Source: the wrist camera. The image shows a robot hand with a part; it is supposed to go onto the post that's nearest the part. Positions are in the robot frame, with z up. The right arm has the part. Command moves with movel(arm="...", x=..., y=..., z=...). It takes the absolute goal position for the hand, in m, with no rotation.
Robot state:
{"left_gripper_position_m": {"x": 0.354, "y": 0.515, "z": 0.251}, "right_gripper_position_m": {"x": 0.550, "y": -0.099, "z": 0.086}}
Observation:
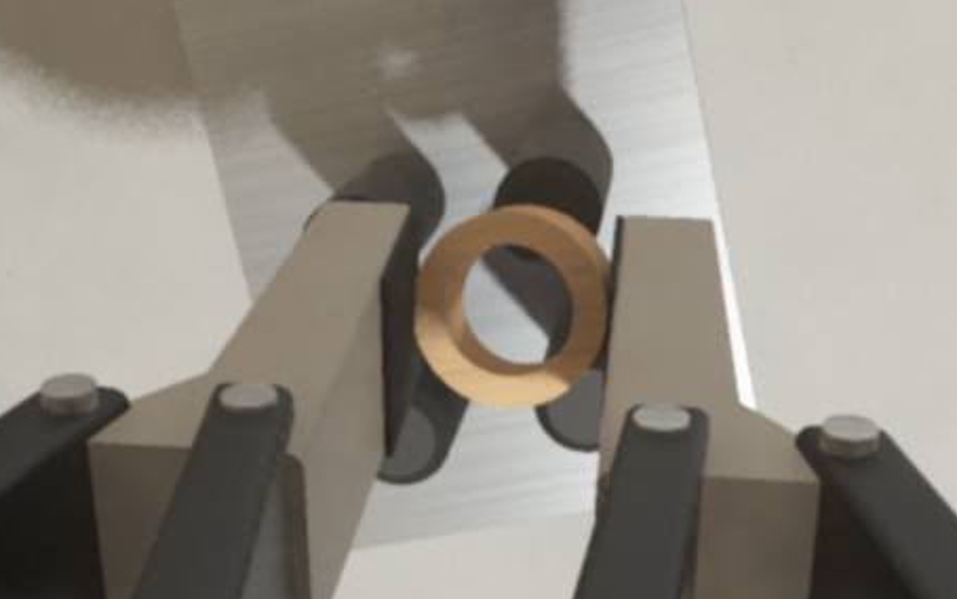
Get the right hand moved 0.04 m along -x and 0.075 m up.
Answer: movel(arm="right", x=0.510, y=-0.099, z=0.161)
